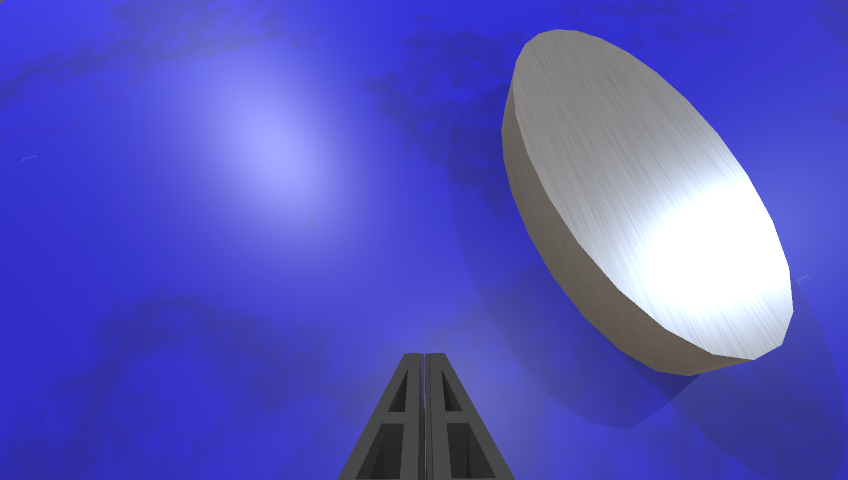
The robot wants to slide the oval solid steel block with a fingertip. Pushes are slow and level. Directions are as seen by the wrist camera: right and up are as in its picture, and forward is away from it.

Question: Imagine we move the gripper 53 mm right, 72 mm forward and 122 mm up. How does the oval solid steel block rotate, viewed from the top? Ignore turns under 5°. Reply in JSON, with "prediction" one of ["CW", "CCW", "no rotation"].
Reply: {"prediction": "CW"}

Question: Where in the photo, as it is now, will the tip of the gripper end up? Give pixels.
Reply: [525, 86]

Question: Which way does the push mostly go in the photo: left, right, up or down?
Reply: up
